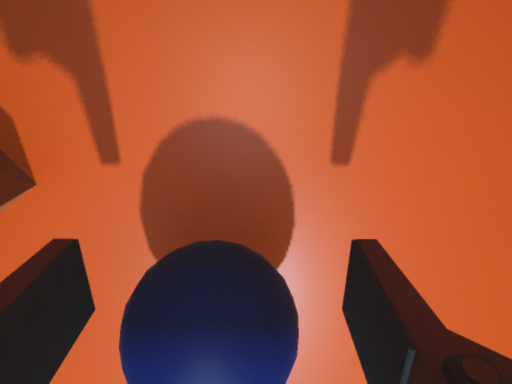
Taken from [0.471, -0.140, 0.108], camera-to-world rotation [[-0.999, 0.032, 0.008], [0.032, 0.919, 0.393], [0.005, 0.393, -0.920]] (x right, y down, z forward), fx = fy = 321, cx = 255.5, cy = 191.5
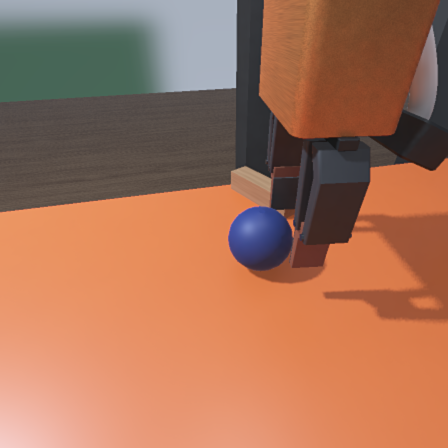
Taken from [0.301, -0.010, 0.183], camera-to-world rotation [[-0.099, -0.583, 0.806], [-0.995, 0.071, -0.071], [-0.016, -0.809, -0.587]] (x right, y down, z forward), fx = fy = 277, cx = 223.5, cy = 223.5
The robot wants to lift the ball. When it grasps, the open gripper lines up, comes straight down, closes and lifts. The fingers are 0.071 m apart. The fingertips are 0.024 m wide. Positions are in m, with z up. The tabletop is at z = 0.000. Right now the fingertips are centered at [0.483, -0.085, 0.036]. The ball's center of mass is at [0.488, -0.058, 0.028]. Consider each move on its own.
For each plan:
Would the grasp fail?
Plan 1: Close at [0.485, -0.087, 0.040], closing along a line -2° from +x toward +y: Yes
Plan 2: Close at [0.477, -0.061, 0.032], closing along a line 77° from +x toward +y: No
